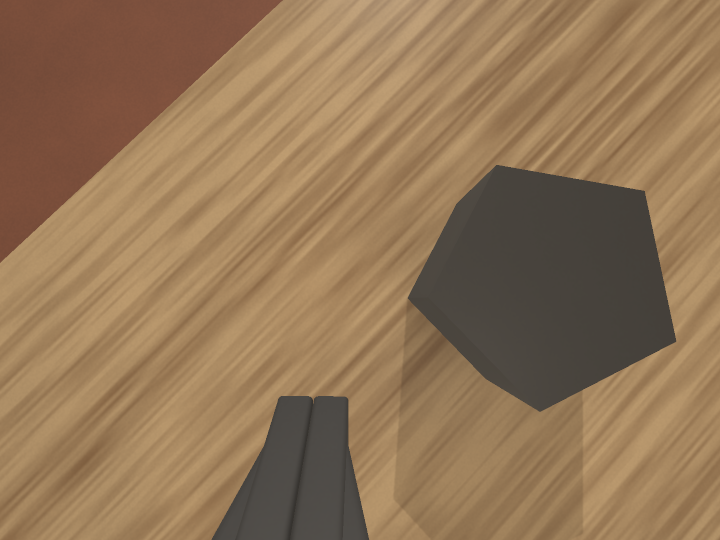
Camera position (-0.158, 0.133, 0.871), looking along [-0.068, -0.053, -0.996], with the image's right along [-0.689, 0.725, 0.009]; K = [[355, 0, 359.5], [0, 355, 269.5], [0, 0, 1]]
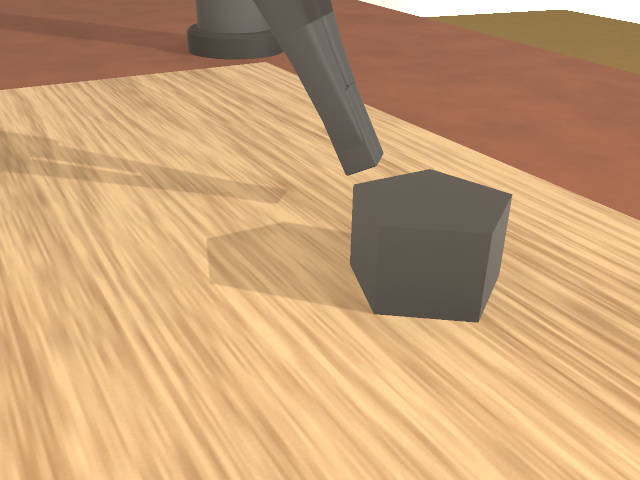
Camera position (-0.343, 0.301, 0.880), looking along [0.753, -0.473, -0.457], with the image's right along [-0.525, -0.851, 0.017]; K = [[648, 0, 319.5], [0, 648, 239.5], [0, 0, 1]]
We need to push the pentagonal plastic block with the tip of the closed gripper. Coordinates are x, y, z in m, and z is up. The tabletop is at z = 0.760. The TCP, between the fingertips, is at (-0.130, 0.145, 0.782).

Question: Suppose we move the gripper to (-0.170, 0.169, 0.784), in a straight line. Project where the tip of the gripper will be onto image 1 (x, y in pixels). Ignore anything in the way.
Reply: (500, 368)

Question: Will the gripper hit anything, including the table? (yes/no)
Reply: yes

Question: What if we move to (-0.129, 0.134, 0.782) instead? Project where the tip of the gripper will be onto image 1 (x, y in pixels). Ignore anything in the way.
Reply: (281, 389)
